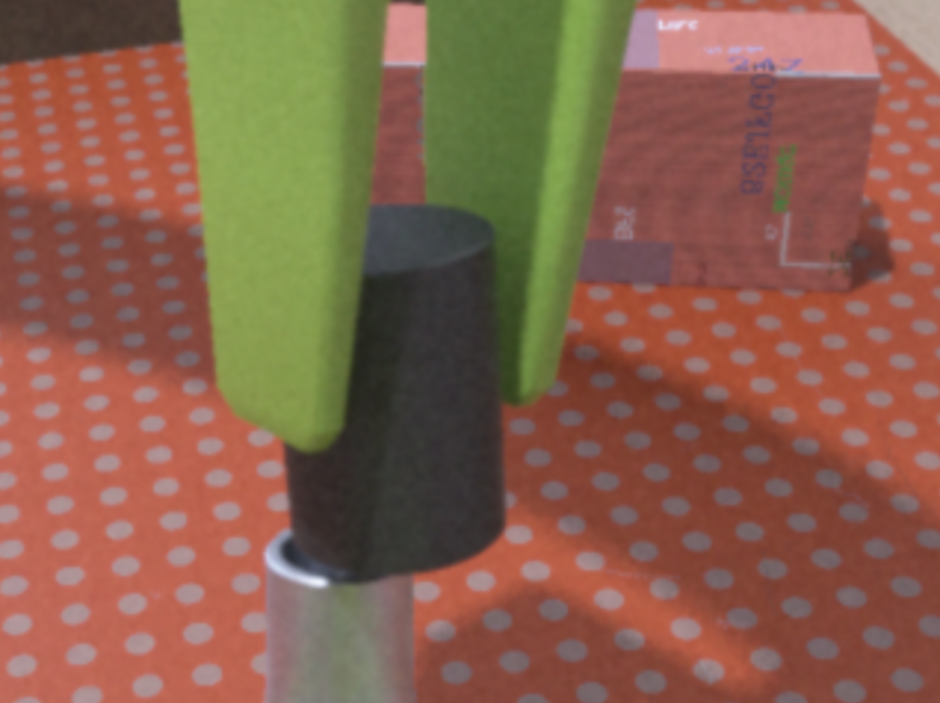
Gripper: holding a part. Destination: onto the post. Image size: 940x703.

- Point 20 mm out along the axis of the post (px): [339, 296]
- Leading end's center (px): [398, 526]
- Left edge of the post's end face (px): [265, 549]

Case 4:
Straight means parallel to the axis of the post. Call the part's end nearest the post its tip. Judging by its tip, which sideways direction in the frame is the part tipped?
Right

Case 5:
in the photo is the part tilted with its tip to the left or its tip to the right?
right
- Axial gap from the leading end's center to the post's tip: 0.0023 m
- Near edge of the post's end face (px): [338, 582]
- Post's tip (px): [339, 550]

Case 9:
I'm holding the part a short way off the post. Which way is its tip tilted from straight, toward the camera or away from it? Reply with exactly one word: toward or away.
away

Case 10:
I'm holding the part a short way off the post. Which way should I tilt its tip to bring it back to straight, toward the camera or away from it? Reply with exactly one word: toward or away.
toward
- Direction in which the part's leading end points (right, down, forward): [0.07, 0.93, 0.35]

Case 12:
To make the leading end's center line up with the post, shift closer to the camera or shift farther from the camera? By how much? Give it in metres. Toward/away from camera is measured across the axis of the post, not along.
Farther, 0.0007 m
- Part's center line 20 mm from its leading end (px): [382, 272]

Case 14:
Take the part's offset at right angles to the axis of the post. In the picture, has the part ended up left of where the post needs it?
No

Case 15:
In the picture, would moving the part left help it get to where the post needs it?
Yes
